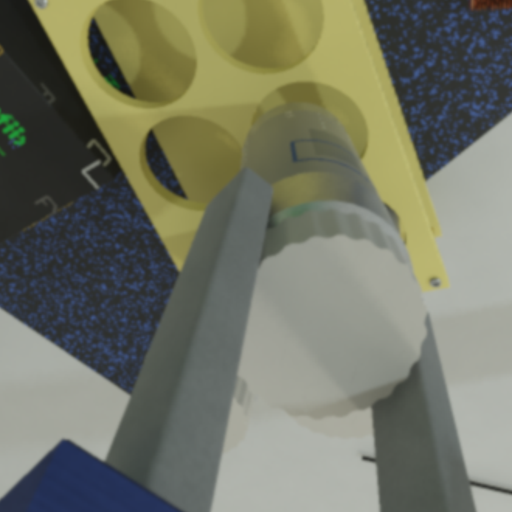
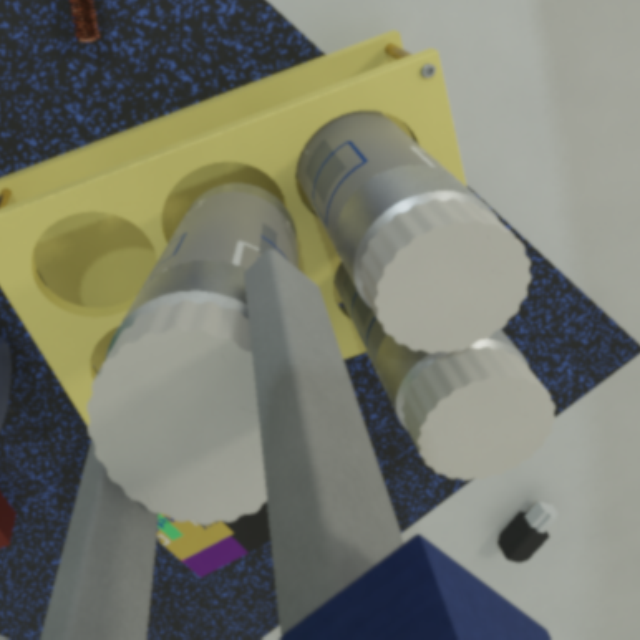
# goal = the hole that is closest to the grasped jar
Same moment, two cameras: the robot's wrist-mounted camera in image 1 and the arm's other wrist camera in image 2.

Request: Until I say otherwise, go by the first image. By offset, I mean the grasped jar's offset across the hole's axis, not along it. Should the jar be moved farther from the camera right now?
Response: No

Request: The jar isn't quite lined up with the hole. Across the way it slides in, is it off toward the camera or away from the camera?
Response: away

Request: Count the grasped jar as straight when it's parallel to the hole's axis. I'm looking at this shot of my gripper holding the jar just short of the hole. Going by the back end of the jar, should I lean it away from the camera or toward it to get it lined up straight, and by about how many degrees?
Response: Away from the camera, 16°

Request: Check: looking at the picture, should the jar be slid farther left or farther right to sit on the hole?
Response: Farther right

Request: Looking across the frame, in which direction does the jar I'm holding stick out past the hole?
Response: To the left.

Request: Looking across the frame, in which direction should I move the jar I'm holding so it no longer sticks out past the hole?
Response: To the right.

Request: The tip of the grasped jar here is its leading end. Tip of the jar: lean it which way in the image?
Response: Right
